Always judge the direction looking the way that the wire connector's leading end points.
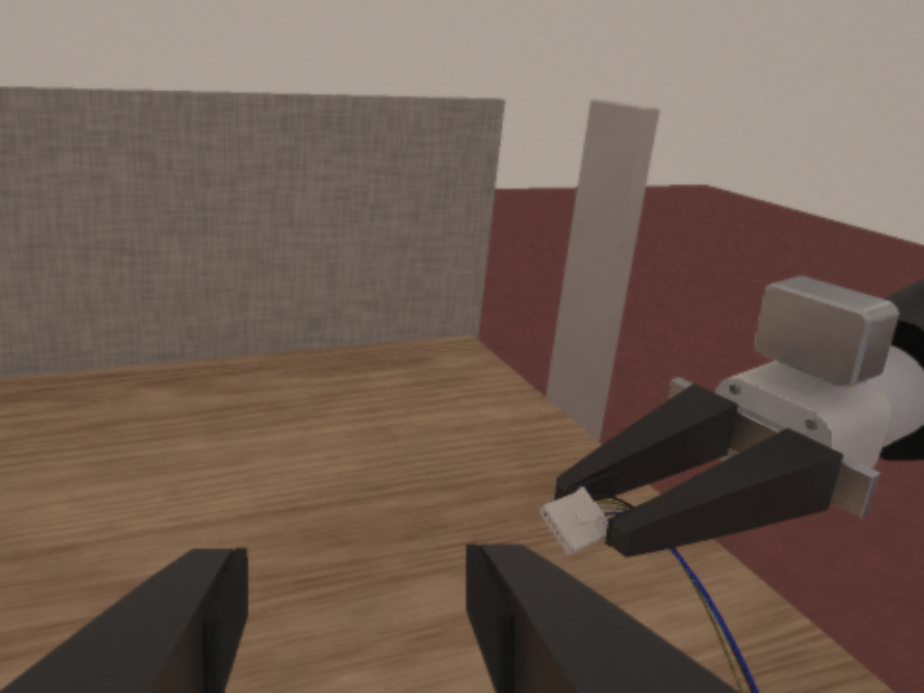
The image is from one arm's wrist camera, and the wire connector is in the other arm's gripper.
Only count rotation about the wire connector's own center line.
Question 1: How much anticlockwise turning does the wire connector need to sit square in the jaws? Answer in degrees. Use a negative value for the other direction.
-27.0
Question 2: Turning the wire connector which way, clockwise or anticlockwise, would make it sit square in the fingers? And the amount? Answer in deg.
27.0° clockwise
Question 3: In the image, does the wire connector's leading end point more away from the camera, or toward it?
toward
